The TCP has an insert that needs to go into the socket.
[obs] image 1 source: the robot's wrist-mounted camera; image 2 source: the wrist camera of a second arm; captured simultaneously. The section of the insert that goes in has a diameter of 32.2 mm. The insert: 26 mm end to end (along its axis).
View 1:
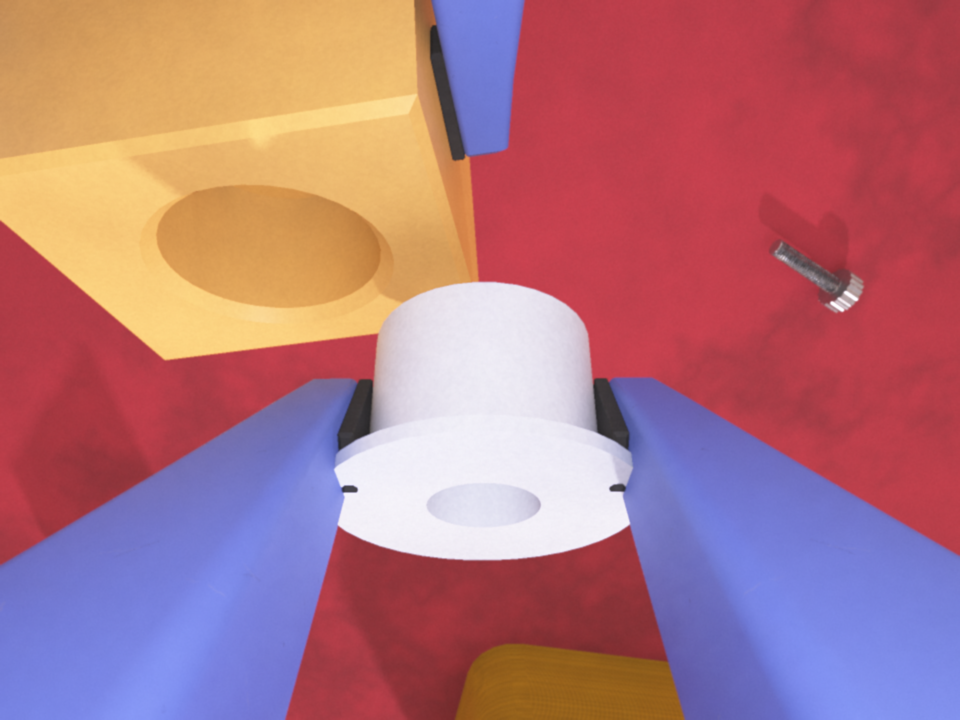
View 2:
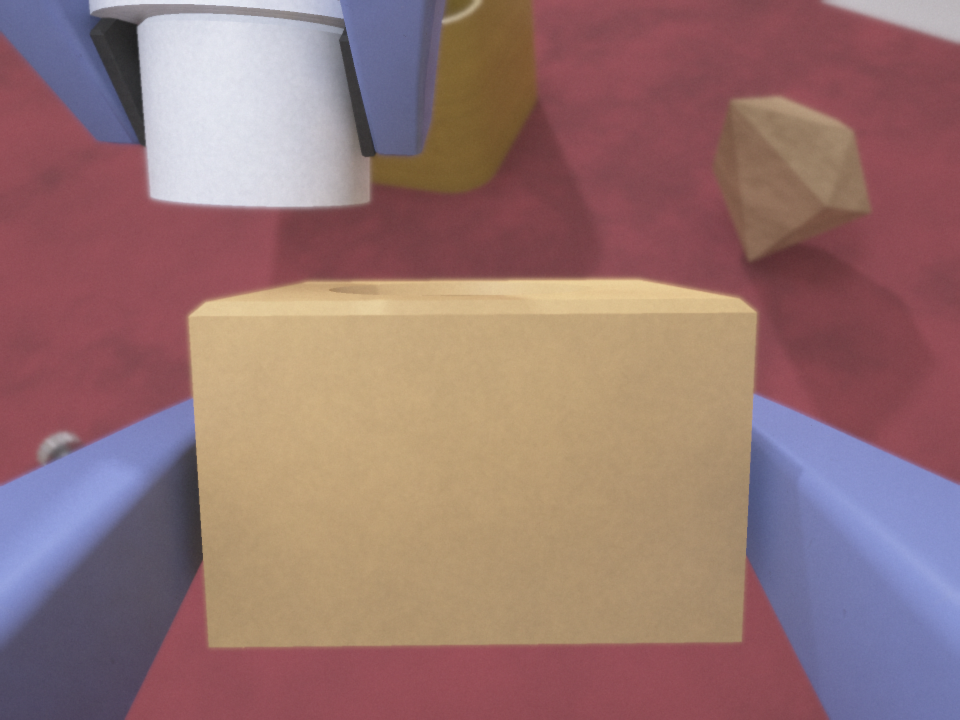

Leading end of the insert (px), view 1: (482, 348)
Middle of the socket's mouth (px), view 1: (271, 264)
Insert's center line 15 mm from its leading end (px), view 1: (483, 436)
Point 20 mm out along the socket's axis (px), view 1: (263, 382)
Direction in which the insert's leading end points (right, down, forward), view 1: [0.00, -0.84, 0.55]
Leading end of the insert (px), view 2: (264, 197)
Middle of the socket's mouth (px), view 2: (461, 287)
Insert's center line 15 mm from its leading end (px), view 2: (260, 94)
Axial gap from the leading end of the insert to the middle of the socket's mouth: 13.4 mm
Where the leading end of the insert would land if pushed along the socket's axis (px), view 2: (268, 285)
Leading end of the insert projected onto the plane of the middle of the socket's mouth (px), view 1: (477, 275)

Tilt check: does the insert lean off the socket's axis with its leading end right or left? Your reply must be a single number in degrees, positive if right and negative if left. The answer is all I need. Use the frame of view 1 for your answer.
+4

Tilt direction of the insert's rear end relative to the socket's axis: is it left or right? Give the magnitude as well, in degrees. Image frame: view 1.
4 degrees left

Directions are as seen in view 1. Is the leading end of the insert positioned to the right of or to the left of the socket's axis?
Right

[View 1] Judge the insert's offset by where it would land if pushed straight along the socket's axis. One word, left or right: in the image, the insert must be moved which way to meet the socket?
left

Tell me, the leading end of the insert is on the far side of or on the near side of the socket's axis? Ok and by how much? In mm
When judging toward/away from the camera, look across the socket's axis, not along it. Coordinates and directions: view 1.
2.5 mm to the far side

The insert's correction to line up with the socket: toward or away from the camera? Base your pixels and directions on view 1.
Toward

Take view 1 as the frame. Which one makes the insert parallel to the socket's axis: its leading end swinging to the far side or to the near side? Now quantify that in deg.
6 degrees to the near side

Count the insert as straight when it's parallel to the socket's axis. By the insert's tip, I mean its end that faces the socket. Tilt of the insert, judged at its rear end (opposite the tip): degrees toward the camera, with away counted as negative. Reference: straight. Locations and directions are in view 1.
6°

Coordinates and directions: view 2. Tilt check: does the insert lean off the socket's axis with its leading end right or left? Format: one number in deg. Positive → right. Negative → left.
-1
